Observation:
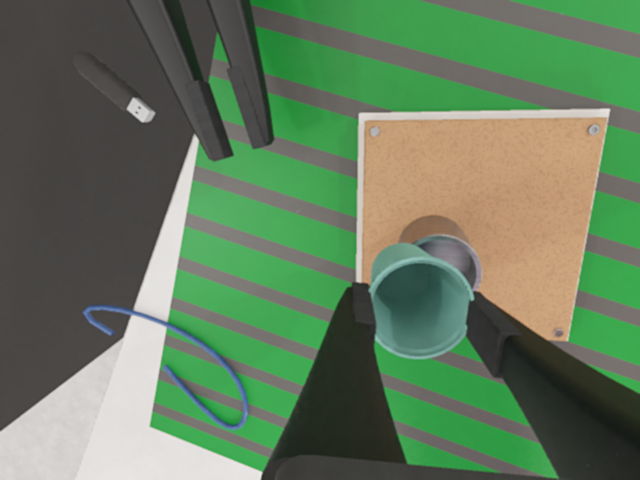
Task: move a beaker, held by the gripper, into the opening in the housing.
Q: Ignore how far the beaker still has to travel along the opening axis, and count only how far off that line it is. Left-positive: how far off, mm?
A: 15.6 mm
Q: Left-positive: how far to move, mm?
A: -15.6 mm
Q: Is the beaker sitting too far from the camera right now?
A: No
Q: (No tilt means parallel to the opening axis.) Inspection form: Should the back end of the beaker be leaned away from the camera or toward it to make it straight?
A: The back end should be leaned 2.4° away from the camera.
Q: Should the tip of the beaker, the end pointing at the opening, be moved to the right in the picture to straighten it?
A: Yes
